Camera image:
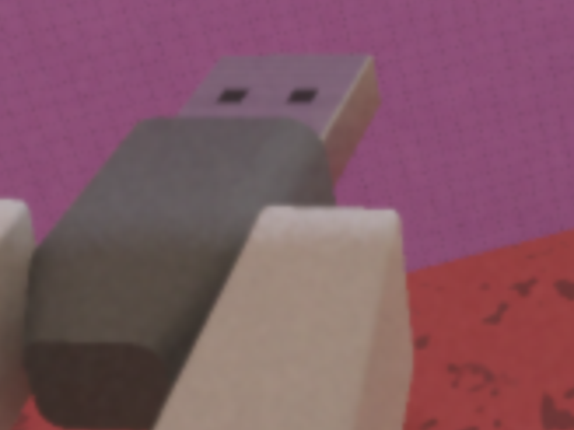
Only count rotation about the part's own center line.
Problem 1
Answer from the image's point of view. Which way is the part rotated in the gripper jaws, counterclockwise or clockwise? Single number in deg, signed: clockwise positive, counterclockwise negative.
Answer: -4

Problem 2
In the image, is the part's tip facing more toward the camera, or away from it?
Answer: Away
